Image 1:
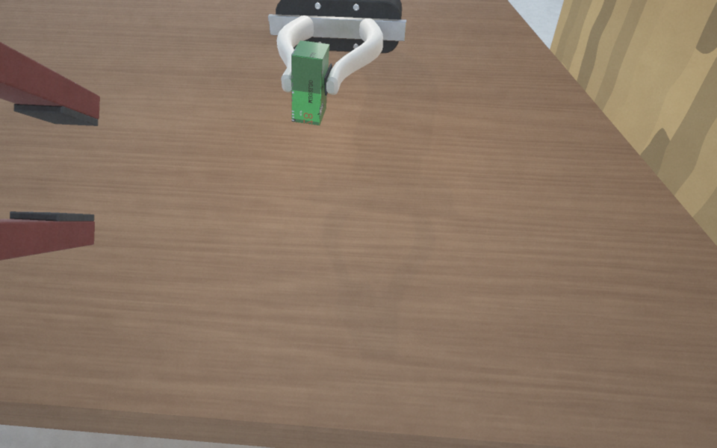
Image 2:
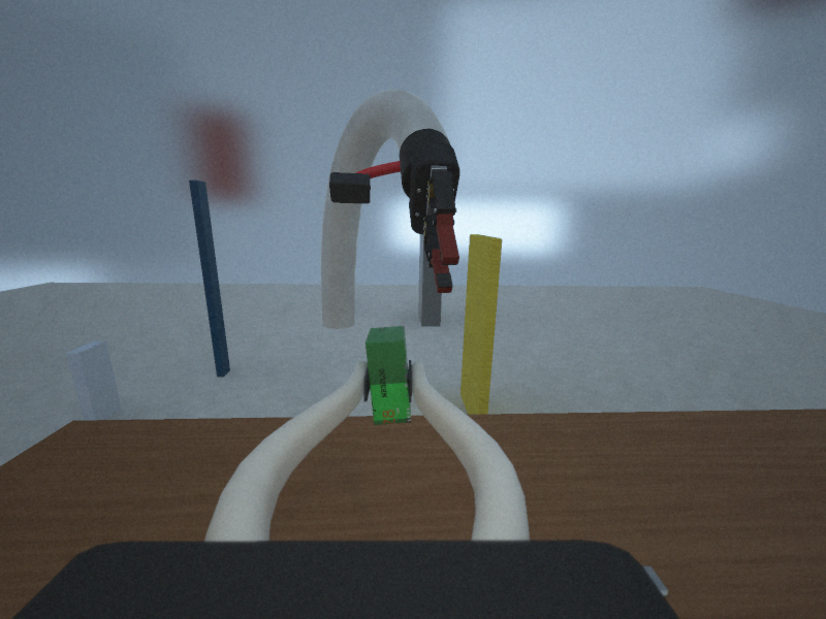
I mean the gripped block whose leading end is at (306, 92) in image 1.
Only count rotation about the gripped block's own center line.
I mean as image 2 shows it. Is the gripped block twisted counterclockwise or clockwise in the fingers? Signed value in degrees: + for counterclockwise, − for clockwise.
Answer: 5.1

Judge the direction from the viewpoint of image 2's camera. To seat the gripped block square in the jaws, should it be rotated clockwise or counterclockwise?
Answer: clockwise

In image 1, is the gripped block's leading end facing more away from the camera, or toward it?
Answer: toward

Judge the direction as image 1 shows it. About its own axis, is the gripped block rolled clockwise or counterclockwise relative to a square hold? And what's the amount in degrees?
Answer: clockwise, 5.1°

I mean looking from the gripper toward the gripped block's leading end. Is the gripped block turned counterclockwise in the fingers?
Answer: yes
